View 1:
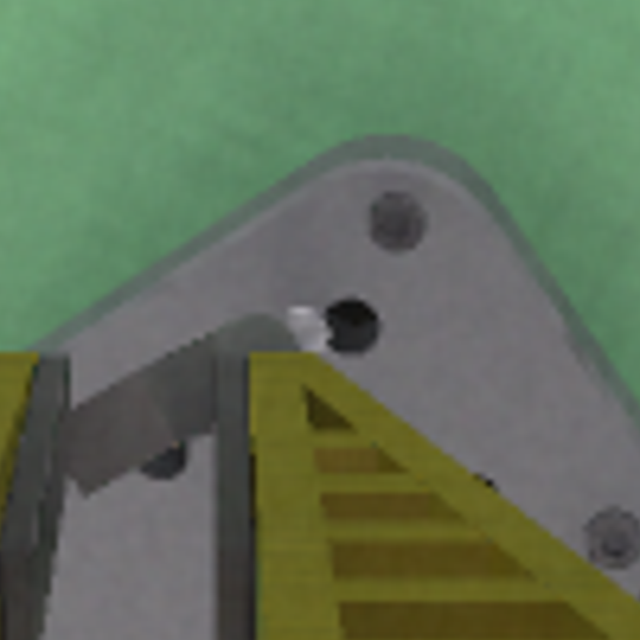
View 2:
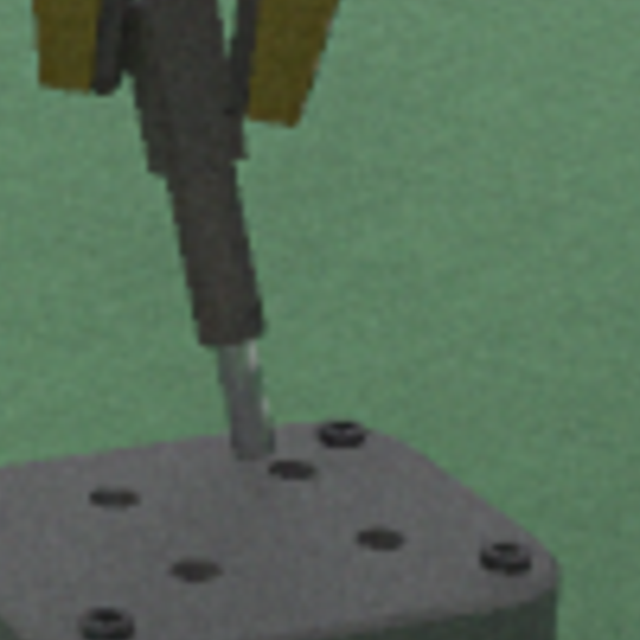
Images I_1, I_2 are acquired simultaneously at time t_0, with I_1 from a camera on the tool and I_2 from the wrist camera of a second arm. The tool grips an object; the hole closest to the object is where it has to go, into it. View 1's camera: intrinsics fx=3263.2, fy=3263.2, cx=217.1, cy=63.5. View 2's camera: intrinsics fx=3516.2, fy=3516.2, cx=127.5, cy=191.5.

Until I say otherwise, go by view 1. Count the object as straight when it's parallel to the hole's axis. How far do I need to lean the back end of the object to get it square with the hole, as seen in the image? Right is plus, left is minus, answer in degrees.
14°
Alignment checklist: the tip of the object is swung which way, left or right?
right
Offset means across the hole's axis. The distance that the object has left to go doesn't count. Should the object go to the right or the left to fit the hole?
It should go to the right.
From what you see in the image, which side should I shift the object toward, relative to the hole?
The right
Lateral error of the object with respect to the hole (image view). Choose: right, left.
Left
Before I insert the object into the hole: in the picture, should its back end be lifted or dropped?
Dropped
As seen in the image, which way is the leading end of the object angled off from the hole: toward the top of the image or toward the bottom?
bottom
